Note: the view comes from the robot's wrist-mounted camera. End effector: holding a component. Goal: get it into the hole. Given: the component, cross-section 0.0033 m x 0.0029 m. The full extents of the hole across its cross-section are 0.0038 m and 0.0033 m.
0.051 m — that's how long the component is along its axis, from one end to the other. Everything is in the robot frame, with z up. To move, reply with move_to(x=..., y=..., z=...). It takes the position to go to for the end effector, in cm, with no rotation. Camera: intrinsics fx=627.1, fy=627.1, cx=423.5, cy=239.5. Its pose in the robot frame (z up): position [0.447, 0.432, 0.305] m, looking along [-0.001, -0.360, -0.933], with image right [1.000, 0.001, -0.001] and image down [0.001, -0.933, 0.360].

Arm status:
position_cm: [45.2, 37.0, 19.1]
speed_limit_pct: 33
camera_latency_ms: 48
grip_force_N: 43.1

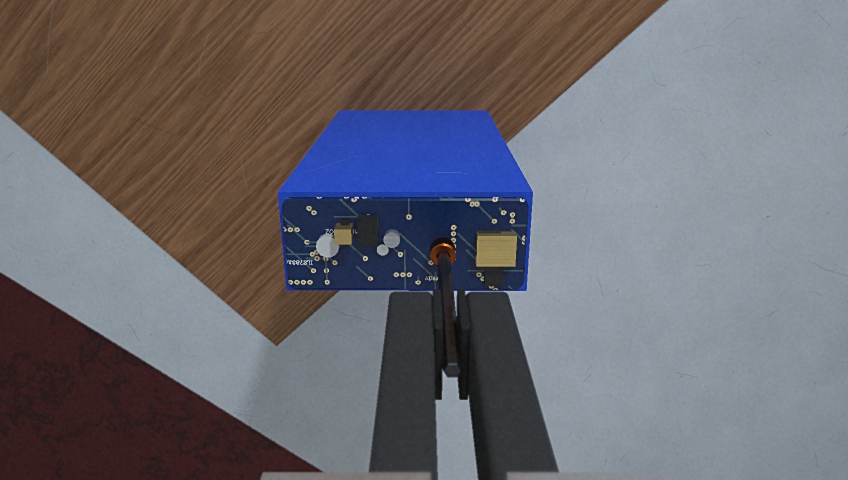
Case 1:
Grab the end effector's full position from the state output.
[45.2, 37.0, 19.1]

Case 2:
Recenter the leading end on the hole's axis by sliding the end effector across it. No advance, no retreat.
move_to(x=45.2, y=37.0, z=19.1)
